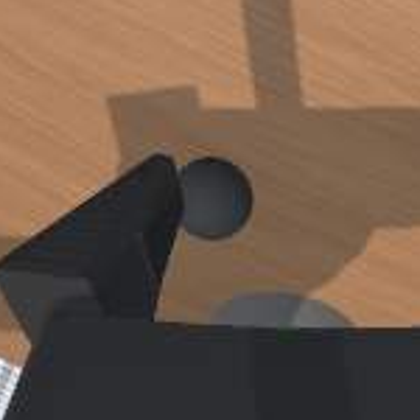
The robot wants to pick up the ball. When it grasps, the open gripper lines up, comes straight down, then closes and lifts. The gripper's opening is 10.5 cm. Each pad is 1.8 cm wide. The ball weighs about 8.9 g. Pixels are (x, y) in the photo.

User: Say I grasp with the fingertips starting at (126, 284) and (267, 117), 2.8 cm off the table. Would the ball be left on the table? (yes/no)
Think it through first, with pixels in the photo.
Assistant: Way in: clear.
The fingers overlap it by 0.3 cm from their tips.
They meet a corner or a slope.
That's too steep for friction to hold.
Answer: yes
